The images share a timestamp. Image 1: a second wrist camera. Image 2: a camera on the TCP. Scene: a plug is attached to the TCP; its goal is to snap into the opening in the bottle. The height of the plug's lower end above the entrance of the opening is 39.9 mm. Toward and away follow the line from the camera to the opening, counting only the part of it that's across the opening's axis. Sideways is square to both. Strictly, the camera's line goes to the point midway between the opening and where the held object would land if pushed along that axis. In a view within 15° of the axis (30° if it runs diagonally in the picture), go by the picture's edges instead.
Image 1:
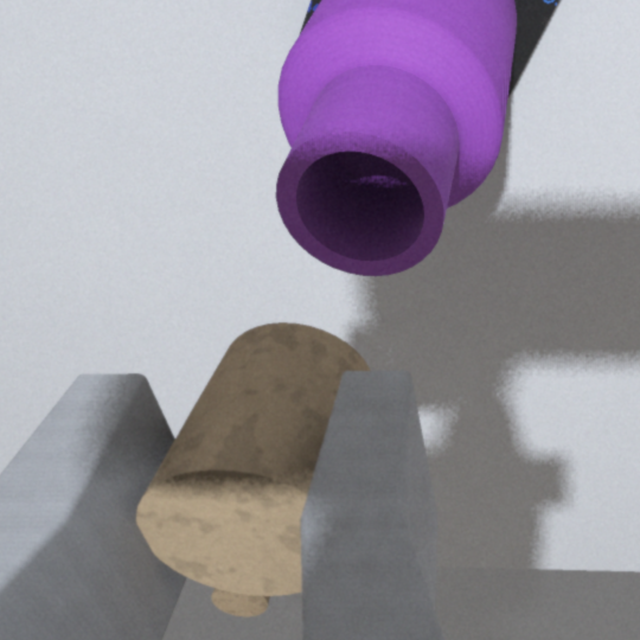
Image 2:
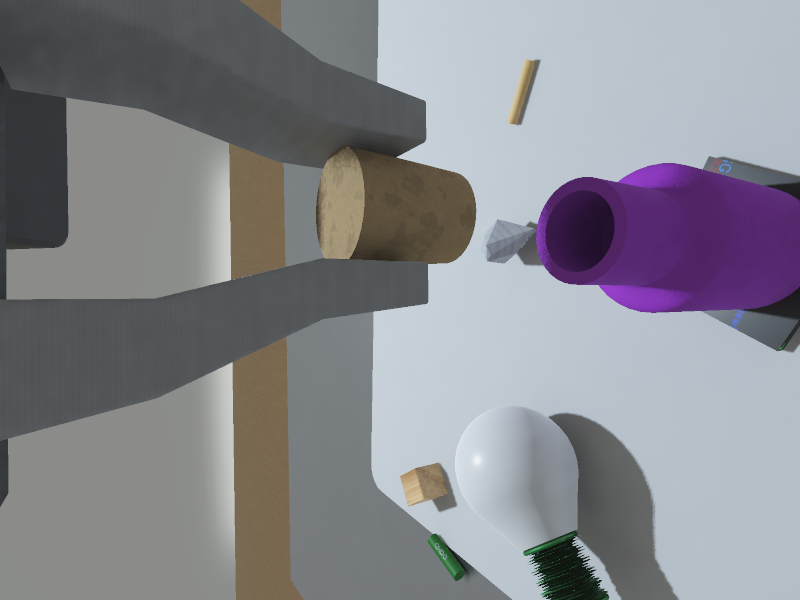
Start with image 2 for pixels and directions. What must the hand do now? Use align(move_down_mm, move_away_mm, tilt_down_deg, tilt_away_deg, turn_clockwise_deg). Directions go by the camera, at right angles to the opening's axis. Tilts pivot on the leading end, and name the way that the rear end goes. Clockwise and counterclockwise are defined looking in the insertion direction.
align(-0.1, 0.0, 0, 0, 0)
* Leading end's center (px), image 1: (300, 379)
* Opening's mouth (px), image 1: (360, 208)
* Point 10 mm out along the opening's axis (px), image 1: (348, 244)
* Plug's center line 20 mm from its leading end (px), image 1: (254, 509)
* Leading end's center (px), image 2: (446, 218)
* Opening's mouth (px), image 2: (577, 231)
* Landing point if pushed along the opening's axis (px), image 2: (577, 231)
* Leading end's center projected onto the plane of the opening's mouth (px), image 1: (360, 208)
